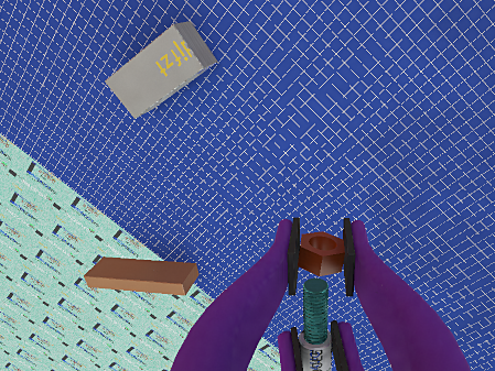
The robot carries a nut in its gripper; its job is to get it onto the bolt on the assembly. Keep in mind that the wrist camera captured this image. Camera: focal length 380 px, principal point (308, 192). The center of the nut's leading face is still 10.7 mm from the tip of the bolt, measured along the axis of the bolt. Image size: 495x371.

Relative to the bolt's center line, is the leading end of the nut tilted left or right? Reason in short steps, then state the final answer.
Leading end at (319, 263)
10 mm back along its center line: (323, 239)
If it were straight, that would be at (319, 239)
The difference has a component of 3.7 px right
At about 2.77 px/mm, that's 3.7 / 2.77 = 1.3 mm
Its rear end leans asin(1.3 / 10) = 7° that way, so its leading end points left
=> Left
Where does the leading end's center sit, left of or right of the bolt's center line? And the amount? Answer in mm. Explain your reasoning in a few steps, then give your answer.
Leading end at (319, 263), bolt at (315, 284)
Gap along the axis ≈ 10.7 mm
Pushed straight on, it lands at (319, 287)
Its miss has a component of 3.5 px right
Scale that way ≈ 2.61 px/mm
Offset = 3.5 / 2.61 = 1.3 mm
=> Right, 1.3 mm
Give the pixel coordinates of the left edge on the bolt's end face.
(303, 284)
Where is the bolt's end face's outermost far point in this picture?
(315, 277)
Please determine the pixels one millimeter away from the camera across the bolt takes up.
1.5
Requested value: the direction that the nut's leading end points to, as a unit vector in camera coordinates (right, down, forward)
[-0.13, 0.92, 0.37]
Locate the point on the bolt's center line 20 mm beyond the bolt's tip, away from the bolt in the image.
(316, 238)
